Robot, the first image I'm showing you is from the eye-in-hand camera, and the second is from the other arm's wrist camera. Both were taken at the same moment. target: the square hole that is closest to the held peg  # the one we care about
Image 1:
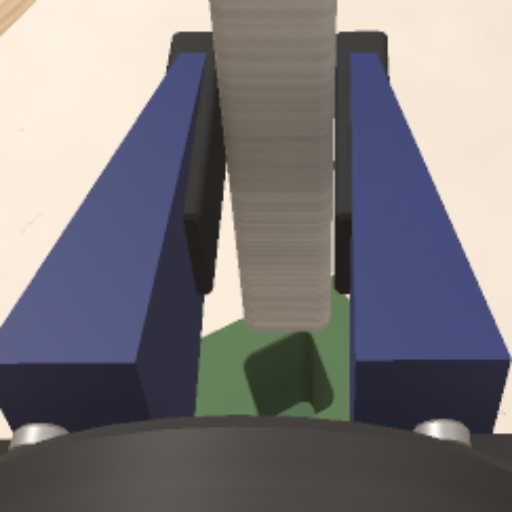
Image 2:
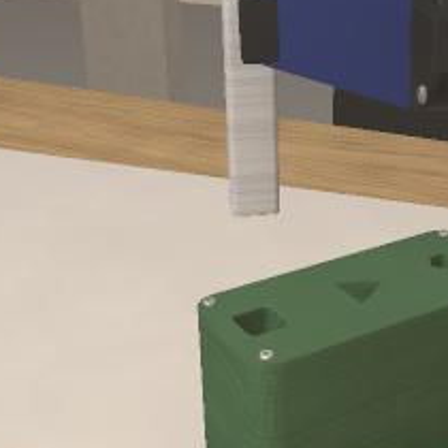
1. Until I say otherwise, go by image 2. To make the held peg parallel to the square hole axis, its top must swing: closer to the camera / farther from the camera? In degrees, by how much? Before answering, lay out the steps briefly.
If it were straight, the held peg would be seen about 67° from end-on
It's seen about 67° from end-on
Its top leans 67 - 67 = 0°
So: 0°
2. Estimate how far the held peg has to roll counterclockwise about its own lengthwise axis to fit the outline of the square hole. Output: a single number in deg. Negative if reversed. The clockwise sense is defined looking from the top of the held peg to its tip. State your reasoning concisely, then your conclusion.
Across its tip, its midline runs from (230, 207) to (277, 205)
Matched to the square hole, that would run from (233, 211) to (274, 201)
So it's rolled about 24° clockwise
So: 24
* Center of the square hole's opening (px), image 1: (288, 380)
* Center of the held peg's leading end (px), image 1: (288, 284)
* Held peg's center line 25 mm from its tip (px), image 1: (285, 216)
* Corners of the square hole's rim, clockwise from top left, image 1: (241, 359), (308, 326), (337, 402), (266, 440)
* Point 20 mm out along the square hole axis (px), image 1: (286, 340)
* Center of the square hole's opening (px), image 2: (260, 320)
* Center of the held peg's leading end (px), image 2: (254, 206)
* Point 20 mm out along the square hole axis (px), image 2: (259, 267)
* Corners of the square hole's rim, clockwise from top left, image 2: (230, 316), (269, 304), (292, 323), (251, 336)
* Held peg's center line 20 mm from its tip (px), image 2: (252, 147)
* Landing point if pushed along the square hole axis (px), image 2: (257, 319)
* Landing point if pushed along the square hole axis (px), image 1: (292, 375)
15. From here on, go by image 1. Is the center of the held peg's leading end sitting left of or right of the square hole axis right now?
Right
